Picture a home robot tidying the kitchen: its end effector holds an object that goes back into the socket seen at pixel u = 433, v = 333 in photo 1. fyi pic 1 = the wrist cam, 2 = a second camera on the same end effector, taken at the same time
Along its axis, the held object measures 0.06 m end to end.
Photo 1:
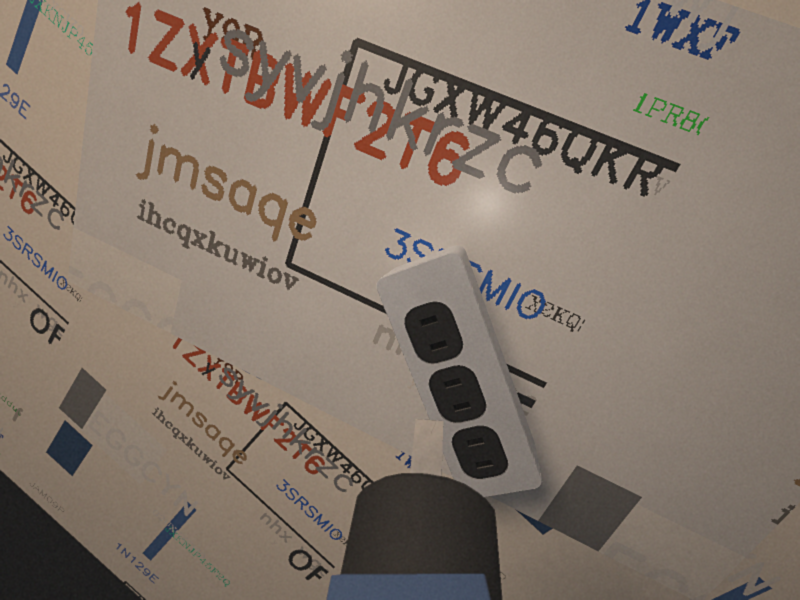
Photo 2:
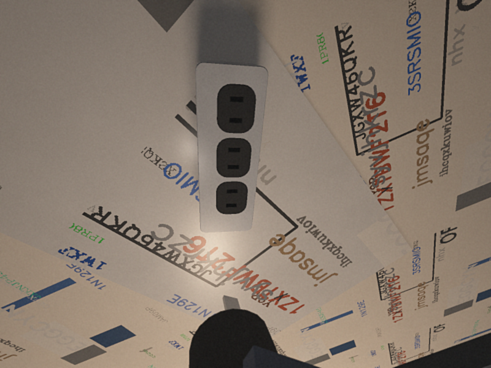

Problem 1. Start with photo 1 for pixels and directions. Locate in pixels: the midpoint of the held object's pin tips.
(429, 437)
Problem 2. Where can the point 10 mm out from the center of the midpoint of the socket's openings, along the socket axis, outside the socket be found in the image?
(430, 341)
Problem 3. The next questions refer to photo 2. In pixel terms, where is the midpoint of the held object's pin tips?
(224, 311)
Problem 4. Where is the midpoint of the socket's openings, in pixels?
(231, 198)
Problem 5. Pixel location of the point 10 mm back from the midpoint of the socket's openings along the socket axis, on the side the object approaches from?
(233, 206)
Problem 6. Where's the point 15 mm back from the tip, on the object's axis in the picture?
(229, 339)
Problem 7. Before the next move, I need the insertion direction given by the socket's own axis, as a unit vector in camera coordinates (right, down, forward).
[-0.15, -0.50, 0.86]
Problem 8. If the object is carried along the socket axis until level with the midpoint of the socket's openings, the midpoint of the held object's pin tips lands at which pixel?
(216, 198)
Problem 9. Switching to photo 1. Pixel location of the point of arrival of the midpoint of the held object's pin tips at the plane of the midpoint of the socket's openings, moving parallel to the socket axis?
(457, 326)
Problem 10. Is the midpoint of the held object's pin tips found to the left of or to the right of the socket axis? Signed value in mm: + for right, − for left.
9.2
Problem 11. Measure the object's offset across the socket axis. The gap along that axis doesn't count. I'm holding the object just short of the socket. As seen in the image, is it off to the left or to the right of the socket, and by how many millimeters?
To the right, 9.2 mm
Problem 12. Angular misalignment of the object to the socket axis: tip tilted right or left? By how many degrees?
10 degrees left
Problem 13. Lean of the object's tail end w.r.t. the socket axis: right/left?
Right
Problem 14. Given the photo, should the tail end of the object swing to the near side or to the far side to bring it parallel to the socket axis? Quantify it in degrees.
19 degrees to the near side
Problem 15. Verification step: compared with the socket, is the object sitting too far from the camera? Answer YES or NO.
NO
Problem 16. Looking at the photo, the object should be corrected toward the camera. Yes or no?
No
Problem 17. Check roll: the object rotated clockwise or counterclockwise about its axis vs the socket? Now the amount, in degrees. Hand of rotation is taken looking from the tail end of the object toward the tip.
23 degrees clockwise
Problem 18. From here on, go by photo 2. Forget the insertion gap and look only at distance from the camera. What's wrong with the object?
Too close to the camera.
